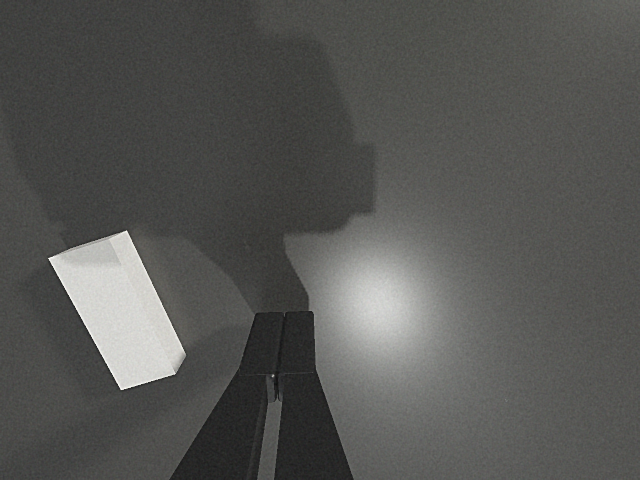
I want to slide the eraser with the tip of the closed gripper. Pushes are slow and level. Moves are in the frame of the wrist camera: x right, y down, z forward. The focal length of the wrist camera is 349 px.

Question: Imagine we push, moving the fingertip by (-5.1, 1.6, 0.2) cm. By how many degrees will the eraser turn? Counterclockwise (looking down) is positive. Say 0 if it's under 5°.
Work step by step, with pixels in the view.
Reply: The push goes from (284, 322) to (150, 362).
In the view, it goes mostly left.
The center of mass is at (123, 311).
The push's line passes below the center of mass.
Pushing left, below the center of mass, turns it clockwise.
Answer: -32
